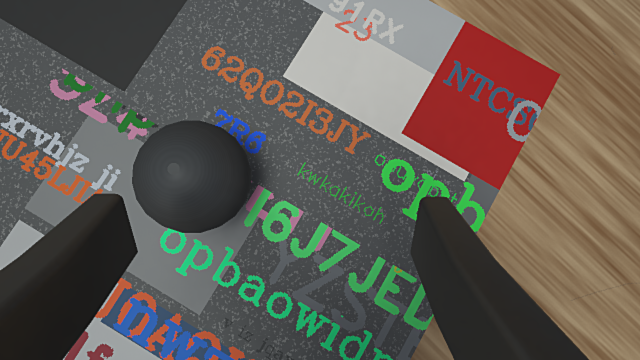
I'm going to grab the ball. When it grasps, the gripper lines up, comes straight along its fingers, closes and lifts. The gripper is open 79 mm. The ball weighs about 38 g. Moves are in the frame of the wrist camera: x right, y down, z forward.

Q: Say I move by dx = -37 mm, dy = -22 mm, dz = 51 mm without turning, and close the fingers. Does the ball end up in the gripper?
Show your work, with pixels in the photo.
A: Open fingertips: [106, 156] and [296, 159]
Their height above the table: 34 mm
Way in: clear.
The fingers overlap it by 21 mm from their tips.
Width at the pads: 47 mm
Once gripped, the pads press on it about 10° from head-on.
Weight: about 38 g
Center of mass: [194, 176]
The pads can hold that.
Answer: Yes
